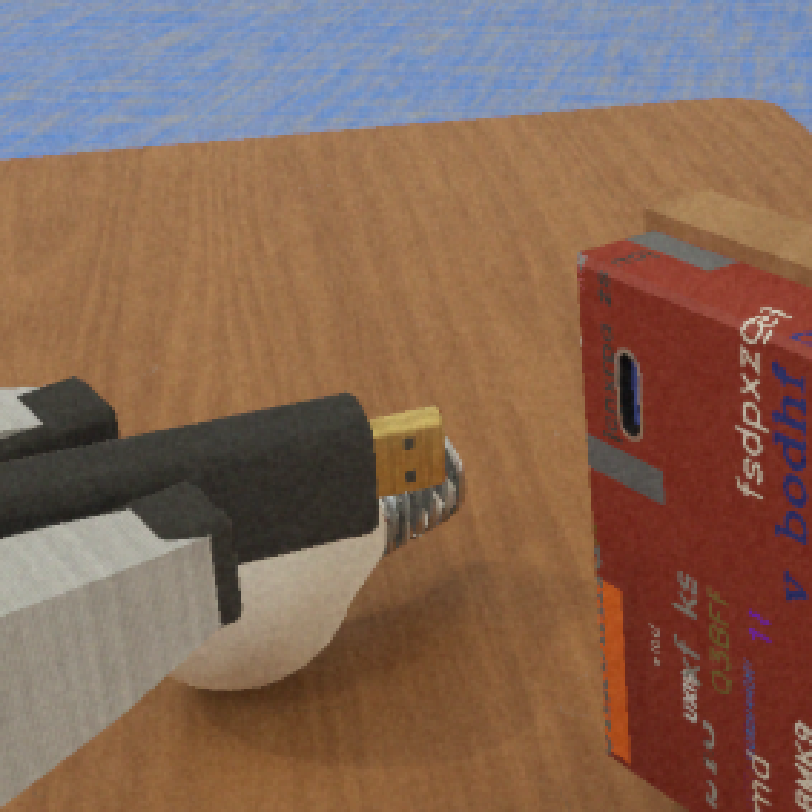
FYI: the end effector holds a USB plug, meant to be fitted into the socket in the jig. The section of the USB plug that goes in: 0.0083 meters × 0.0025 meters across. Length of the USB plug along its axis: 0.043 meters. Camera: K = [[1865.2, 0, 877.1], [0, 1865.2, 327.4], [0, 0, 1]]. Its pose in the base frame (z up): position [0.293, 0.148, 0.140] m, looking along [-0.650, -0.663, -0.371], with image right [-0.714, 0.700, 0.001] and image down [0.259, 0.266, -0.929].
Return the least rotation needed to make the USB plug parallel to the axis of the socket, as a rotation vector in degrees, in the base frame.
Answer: [0, 0, 15]
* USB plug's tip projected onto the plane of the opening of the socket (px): [628, 380]
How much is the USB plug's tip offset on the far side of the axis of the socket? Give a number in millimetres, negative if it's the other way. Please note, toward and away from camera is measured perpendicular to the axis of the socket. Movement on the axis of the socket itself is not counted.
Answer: -1
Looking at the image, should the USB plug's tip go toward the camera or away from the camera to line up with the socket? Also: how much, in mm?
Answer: 1 mm away
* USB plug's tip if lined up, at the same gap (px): [442, 461]
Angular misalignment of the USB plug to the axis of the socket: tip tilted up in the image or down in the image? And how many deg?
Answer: 6.6° down
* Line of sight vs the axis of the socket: 57.3°
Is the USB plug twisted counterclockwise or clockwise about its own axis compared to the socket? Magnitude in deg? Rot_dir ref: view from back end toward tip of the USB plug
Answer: 11.0° clockwise
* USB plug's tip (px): [441, 444]
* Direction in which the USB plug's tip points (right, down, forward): [0.87, -0.19, 0.46]
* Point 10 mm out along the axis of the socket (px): [546, 424]
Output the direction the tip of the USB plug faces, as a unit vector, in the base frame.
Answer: [-0.97, 0.25, 0.01]
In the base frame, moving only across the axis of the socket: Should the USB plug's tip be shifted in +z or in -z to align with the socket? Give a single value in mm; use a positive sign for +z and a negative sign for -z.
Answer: -2
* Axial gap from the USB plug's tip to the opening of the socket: 22 mm
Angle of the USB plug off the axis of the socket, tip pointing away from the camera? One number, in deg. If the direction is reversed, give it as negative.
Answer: -13.1
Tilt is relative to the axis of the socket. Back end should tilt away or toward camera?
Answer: toward
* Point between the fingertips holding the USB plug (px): [158, 492]
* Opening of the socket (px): [629, 395]
